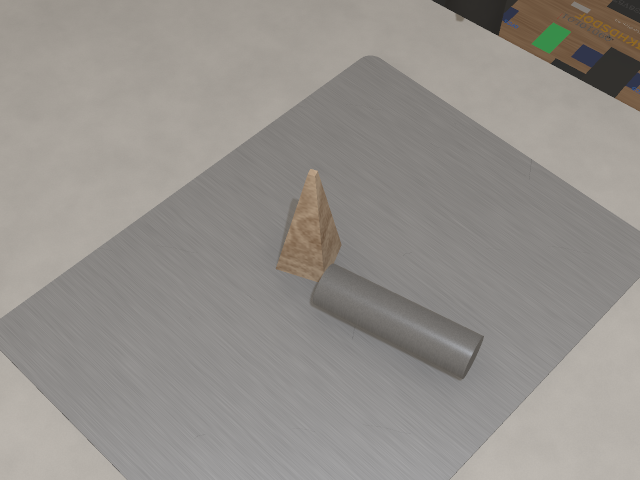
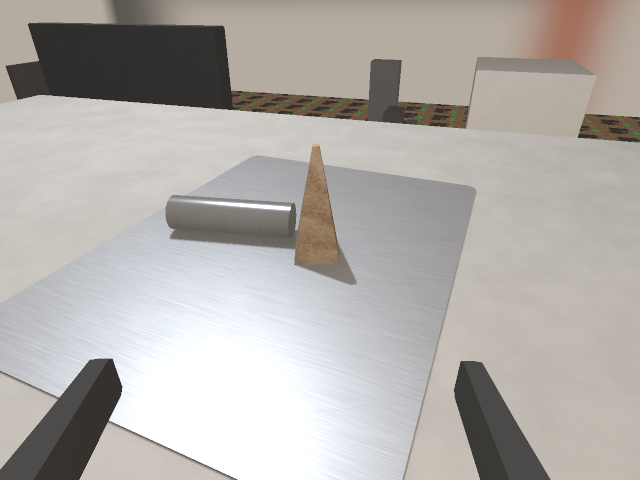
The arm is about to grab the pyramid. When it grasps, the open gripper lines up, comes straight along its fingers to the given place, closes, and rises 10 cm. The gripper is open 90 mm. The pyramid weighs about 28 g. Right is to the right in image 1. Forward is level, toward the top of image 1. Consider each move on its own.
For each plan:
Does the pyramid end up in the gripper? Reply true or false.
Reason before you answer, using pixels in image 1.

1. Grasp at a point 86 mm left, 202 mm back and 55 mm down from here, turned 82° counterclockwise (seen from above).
Open fingertips: (271, 264) and (336, 173)
Their height above the table: 43 mm
Way in: clear.
The fingers overlap it by 10 mm from their tips.
Width at the pads: 24 mm
Once gripped, the pads press on it about 10° from head-on.
Weight: about 28 g
Center of mass: (310, 234)
The pads can hold that.
Answer: true

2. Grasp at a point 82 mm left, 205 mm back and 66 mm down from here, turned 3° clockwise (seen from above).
Open fingertips: (251, 210) and (371, 255)
Their height above the table: 32 mm
Way in: clear.
The fingers overlap it by 17 mm from their tips.
Width at the pads: 28 mm
Once gripped, the pads press on it about 10° from head-on.
Weight: about 28 g
Center of mass: (310, 234)
The pads can hold that.
Answer: true
